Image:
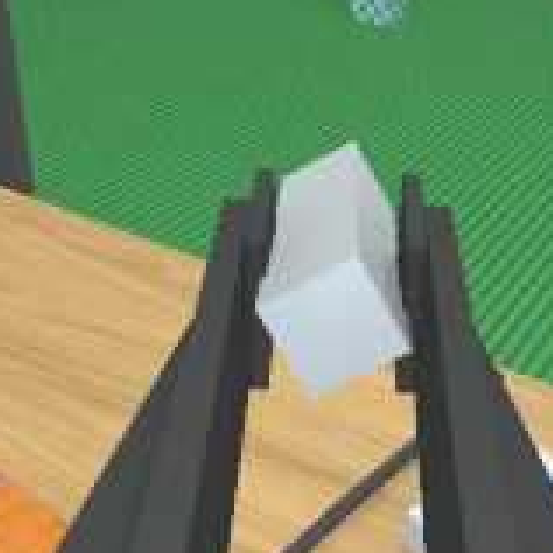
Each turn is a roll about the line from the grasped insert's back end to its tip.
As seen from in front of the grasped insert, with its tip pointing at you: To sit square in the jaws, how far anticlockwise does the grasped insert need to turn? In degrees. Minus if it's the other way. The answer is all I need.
30.3
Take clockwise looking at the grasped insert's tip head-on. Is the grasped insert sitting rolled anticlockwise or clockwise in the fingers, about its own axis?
Clockwise
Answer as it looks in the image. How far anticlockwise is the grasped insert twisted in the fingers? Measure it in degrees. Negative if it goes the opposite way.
30.3
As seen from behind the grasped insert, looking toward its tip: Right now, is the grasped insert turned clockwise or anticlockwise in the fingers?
Anticlockwise
